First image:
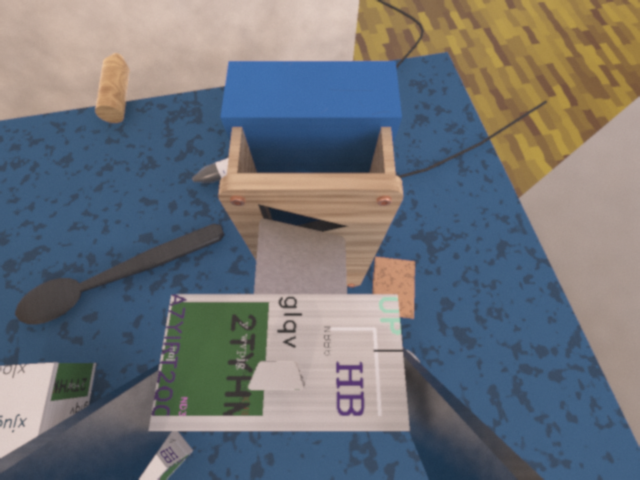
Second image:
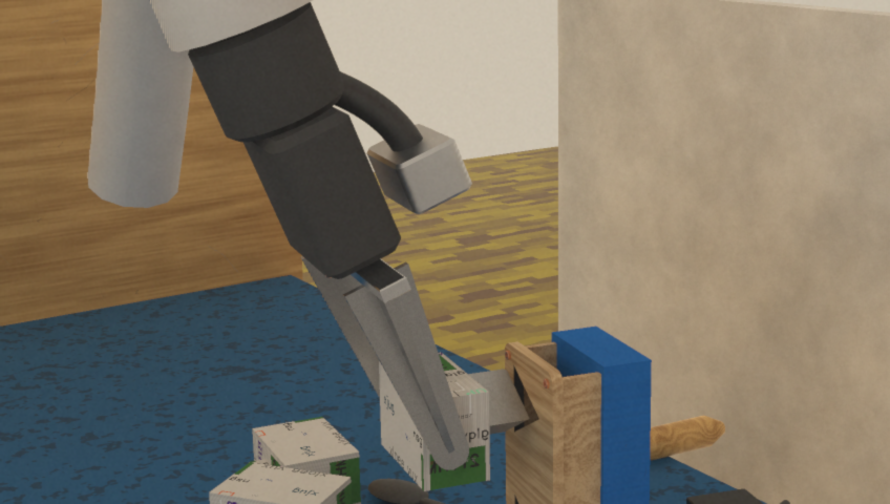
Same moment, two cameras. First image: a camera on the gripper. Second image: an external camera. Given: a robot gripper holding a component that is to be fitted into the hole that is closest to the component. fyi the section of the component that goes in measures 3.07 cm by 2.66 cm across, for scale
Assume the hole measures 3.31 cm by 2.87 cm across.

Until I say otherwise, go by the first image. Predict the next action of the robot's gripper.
It's lined up and straight, so guide it straight in.
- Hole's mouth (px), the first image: [293, 226]
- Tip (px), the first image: [293, 236]
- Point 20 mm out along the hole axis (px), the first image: [291, 282]
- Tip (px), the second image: [514, 406]
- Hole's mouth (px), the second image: [522, 405]
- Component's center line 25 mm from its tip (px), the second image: [463, 414]
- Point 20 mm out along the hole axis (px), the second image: [481, 411]
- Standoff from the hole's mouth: 3.8 mm
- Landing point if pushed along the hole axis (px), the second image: [522, 405]
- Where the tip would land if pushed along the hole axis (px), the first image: [293, 226]

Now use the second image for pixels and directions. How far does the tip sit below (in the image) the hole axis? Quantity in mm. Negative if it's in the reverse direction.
0.0
